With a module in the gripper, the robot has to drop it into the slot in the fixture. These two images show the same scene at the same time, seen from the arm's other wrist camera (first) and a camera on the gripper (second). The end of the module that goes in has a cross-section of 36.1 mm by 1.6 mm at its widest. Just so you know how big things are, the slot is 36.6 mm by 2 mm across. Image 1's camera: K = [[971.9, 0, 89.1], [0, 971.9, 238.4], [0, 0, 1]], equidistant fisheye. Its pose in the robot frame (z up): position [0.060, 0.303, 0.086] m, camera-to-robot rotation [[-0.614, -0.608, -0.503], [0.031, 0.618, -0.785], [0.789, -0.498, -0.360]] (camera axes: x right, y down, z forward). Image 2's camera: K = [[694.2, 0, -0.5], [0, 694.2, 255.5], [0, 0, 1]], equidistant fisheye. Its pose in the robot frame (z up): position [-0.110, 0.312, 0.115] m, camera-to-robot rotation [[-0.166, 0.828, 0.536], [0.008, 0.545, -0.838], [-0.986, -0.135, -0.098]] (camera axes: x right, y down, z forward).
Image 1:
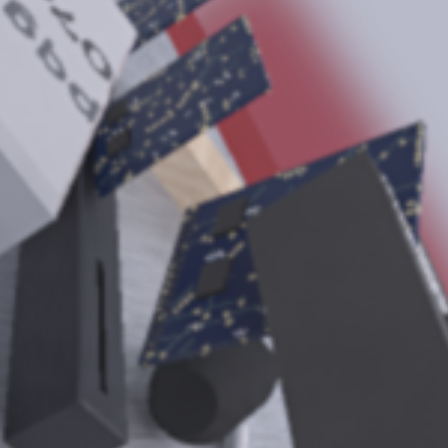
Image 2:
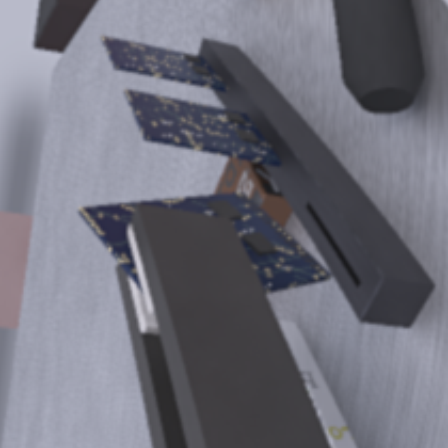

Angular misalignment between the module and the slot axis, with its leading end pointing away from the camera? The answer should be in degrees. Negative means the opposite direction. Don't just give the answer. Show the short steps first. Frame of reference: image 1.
If it were straight, the module would be seen about 71° from end-on
It's seen about 53° from end-on
Its tail end leans 71 - 53 = 18° towards the camera, so its leading end points away from the camera
Answer: 18
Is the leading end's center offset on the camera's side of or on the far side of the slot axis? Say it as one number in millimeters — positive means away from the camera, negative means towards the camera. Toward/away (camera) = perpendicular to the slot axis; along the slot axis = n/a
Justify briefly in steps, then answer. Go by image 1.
Image 1: leading end at (165, 283), slot at (101, 321)
Image 2: leading end at (285, 233), slot at (331, 241)
Let g be the gap along the axis, d the offset away from image 1's camera, and s the offset downward in image 1
s ≈ 0.0 mm
In image 1 it looks 13.0 mm out along the axis: 0.92 g + 0.39 d = 13.0
In image 2 it looks 0.0 mm across the axis (down is positive): -0.9 d - 0.43 s = 0.0
Solving: g = 14.1 mm, d = 0.0 mm
Answer: 0.0
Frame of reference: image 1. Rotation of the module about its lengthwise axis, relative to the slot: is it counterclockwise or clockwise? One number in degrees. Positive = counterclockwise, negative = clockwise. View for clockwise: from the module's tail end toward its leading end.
0
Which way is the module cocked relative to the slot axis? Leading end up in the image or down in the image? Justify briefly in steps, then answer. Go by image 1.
Leading end at (165, 283)
50 mm back along its center line: (418, 201)
If it were straight, that would be at (410, 136)
The difference has a component of 57.2 px down in the image
At about 6.36 px/mm, that's 57.2 / 6.36 = 9.0 mm
Its tail end leans asin(9.0 / 50) = 10° that way, so its leading end points up in the image
Answer: Up
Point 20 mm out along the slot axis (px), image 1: (192, 267)
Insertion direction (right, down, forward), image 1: [-0.79, 0.50, 0.36]
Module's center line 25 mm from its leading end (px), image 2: (209, 244)
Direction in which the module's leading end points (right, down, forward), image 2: [0.92, -0.12, 0.37]
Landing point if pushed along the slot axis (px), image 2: (331, 241)
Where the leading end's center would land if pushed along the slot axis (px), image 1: (101, 321)
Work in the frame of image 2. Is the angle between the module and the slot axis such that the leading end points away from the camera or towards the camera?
Away
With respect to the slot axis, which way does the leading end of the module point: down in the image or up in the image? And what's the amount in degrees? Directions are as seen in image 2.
12 degrees up
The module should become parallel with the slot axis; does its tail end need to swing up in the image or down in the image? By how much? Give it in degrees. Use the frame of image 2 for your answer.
12 degrees up
